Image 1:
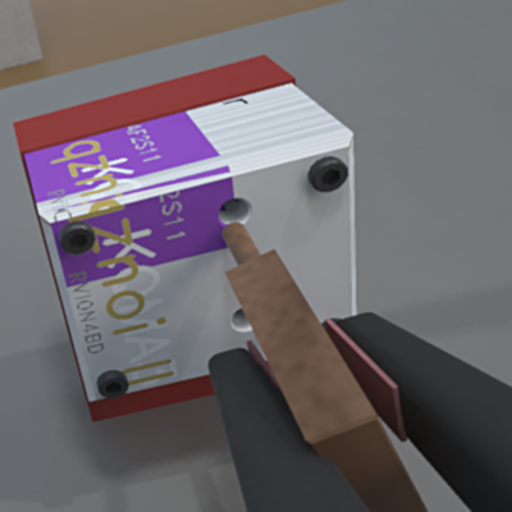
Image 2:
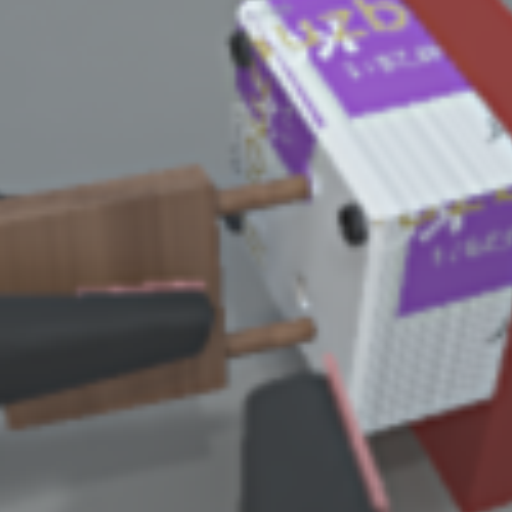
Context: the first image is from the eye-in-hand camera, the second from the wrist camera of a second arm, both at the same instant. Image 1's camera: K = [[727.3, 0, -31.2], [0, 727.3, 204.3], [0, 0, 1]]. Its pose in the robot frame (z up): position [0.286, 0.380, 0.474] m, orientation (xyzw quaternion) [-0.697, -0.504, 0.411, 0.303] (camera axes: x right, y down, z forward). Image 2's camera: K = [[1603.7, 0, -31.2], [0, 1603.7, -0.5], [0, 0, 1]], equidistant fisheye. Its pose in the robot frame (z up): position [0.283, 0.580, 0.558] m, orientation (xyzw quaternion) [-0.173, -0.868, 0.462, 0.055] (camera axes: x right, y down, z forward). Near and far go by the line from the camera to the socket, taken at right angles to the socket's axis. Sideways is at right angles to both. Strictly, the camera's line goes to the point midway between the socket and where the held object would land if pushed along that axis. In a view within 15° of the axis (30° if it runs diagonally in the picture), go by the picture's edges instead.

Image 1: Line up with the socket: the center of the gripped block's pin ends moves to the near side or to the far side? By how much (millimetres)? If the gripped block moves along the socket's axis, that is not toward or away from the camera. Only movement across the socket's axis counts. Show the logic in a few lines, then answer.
Image 1: tip at (259, 277), socket at (240, 268)
Image 2: tip at (311, 258), socket at (307, 232)
Let g be the gap along the axis, d the offset away from image 1's camera, and s the offset to the right in image 1
s ≈ 2.0 mm
In image 1 it looks 3.1 mm out along the axis: 0.65 g + 0.76 d - 0.01 s = 3.1
In image 2 it looks 0.4 mm out along the axis: 0.94 g + 0.14 d - 0.3 s = 0.4
Solving: g = 0.5 mm, d = 3.7 mm
Answer: Near side, 3.7 mm
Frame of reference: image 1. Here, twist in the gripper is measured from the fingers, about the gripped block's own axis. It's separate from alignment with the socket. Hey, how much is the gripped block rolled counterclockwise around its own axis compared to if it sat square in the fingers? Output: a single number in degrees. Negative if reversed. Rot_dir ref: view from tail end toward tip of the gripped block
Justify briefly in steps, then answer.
Across its tip, its midline runs from (249, 282) to (270, 272)
Square in the fingers, that would run from (248, 279) to (270, 274)
So it's rolled about 15° counterclockwise
Answer: 15
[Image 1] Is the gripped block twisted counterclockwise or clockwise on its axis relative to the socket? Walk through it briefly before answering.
Across its tip, its midline runs from (249, 282) to (270, 272)
Matched to the socket, that would run from (248, 279) to (270, 275)
So it's rolled about 18° counterclockwise
Answer: Counterclockwise
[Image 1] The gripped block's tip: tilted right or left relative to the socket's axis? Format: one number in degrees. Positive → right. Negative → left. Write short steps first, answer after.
Tip at (259, 277)
30 mm back along its center line: (324, 394)
If it were straight, that would be at (336, 391)
The difference has a component of 12.0 px left
At about 6.9 px/mm, that's 12.0 / 6.9 = 1.7 mm
Its tail end leans asin(1.7 / 30) = 3° that way, so its tip points right
Answer: 3
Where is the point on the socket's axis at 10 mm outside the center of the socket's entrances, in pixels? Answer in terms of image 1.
(261, 300)
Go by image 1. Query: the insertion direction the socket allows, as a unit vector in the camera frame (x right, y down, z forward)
[-0.04, -0.49, 0.87]
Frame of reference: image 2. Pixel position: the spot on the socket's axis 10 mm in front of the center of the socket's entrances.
(247, 247)
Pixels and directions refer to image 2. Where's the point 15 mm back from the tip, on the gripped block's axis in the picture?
(219, 277)
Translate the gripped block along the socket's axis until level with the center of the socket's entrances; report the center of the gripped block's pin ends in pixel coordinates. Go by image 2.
(313, 258)
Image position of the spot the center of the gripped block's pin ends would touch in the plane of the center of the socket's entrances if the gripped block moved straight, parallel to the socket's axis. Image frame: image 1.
(258, 276)
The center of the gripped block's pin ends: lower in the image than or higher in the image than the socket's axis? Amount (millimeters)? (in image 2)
Lower, 4.2 mm
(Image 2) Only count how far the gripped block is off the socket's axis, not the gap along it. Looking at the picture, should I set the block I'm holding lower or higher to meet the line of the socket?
higher
